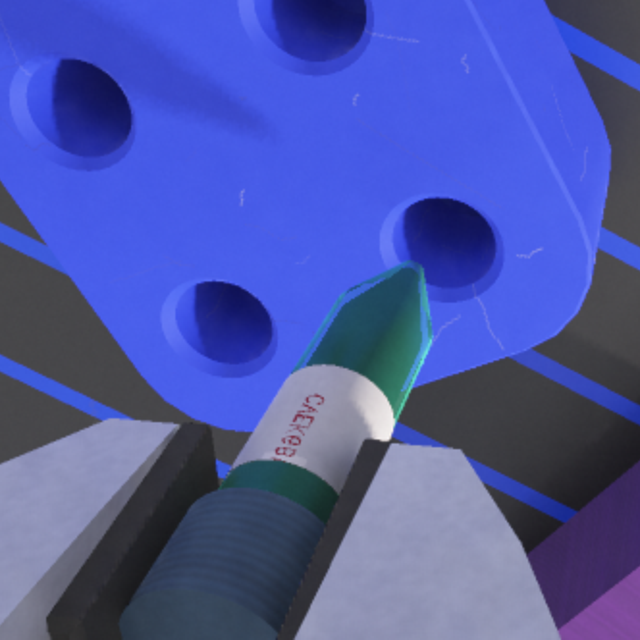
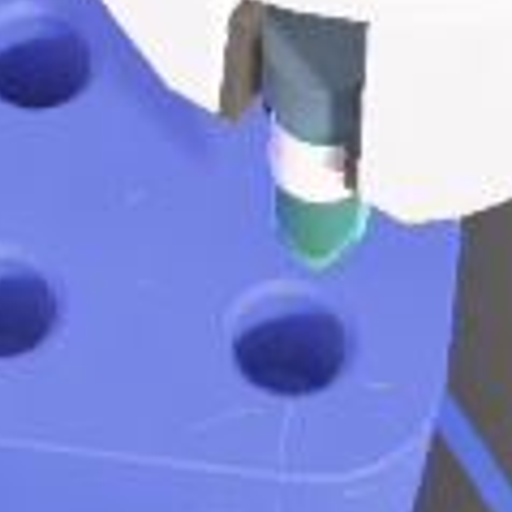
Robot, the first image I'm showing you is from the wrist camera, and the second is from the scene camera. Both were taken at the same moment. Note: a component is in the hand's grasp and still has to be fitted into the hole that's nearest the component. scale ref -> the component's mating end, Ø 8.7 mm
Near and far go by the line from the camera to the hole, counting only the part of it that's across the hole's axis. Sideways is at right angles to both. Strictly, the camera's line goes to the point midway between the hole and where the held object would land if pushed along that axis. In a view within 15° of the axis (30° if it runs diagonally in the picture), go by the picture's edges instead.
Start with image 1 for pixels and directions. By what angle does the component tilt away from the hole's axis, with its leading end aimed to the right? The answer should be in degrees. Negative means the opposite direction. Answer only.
+1

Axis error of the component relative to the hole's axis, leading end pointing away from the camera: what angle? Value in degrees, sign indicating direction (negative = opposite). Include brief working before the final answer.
Leading end at x=411, y=270
30 mm back along its center line: x=256, y=560
If it were straight, that would be at x=275, y=546
The difference has a component of 21.6 px further from the camera
At about 11.66 px/mm, that's 21.6 / 11.66 = 1.9 mm
Its back end leans asin(1.9 / 30) = 4° that way, so its leading end points nearer to the camera
So: -4

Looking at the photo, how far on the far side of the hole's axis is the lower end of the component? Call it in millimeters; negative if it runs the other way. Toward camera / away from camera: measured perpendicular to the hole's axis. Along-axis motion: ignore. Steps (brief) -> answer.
Image 1: leading end at x=411, y=270, hole at x=441, y=249
Image 2: leading end at x=315, y=259, hole at x=290, y=338
Let g be the gap along the axis, d the offset away from image 1's camera, and s the offset to the right in image 1
s ≈ -1.7 mm
In image 1 it looks 2.7 mm out along the axis: 0.57 g + 0.82 d + 0.01 s = 2.7
In image 2 it looks 7.3 mm out along the axis: 0.5 g - 0.59 d - 0.63 s = 7.3
Solving: g = 9.0 mm, d = -2.9 mm
So: -2.9
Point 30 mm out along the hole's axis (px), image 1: x=337, y=476
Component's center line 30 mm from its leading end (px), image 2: x=325, y=76
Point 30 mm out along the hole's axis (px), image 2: x=320, y=162
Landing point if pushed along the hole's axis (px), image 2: x=306, y=309
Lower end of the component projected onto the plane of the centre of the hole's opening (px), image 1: x=436, y=219
